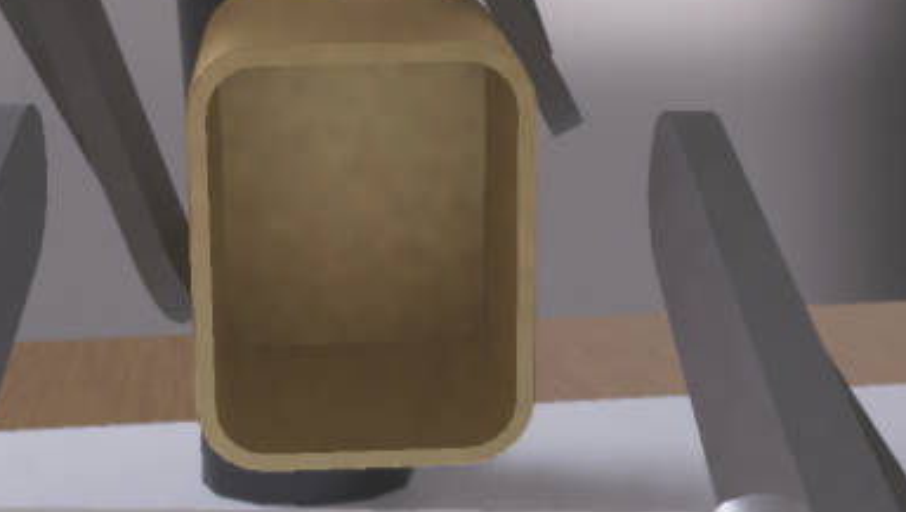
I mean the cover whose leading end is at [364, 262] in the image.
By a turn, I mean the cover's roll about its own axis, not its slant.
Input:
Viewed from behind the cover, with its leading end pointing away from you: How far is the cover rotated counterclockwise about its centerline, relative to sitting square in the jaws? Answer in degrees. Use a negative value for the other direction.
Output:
27
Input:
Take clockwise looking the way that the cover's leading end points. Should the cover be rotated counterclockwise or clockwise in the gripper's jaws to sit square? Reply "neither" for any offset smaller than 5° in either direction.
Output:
clockwise
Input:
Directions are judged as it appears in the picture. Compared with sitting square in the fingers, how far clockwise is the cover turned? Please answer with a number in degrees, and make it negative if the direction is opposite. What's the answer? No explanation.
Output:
27
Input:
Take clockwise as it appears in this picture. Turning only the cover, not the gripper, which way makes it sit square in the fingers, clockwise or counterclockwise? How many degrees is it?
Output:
counterclockwise, 27°
